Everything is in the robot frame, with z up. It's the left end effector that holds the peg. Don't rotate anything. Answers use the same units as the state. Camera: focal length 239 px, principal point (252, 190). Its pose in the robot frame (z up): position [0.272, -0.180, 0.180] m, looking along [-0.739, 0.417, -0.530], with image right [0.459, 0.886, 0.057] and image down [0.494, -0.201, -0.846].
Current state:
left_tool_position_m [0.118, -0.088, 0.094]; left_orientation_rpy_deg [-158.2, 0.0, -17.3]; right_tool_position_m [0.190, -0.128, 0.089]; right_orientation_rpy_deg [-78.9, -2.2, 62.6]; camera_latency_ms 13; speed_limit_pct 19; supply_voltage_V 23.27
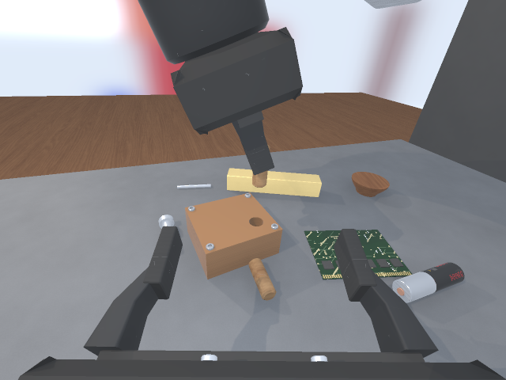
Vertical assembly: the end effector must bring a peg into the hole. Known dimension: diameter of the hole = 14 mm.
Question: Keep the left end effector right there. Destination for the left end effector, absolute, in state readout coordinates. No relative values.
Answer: [0.118, -0.088, 0.094]
